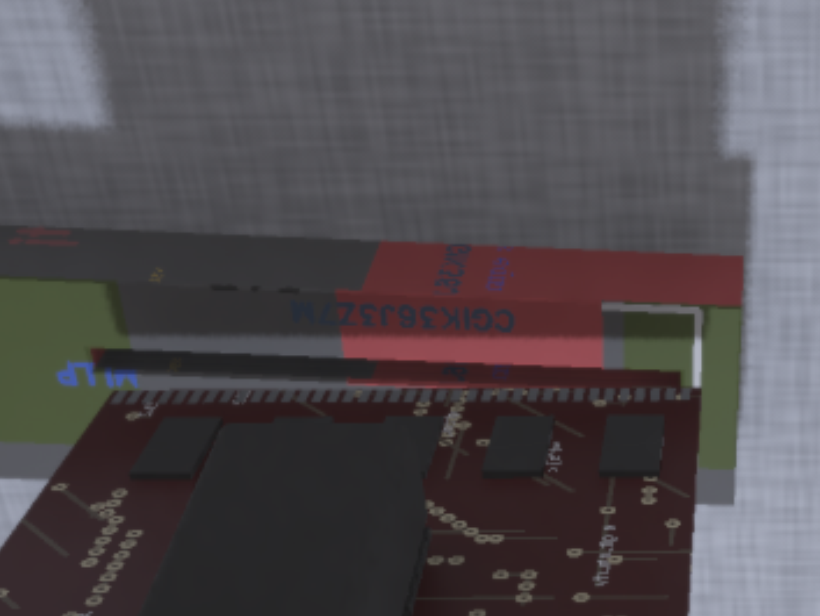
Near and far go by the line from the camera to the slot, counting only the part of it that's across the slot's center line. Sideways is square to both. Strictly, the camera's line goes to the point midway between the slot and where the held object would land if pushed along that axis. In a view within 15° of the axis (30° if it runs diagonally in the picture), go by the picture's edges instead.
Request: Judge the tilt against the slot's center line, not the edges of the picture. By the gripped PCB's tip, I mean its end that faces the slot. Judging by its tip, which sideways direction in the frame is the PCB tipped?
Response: Right
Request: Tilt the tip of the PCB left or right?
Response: Left
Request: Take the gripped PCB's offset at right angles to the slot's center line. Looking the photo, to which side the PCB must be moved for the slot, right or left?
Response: Left
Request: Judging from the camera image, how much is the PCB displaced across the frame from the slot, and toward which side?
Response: 4 mm toward the right
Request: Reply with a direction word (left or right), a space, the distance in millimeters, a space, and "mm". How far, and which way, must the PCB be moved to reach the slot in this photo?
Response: left 4 mm
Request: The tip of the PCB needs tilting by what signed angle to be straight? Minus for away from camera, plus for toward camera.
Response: +5°
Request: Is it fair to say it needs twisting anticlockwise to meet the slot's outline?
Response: No
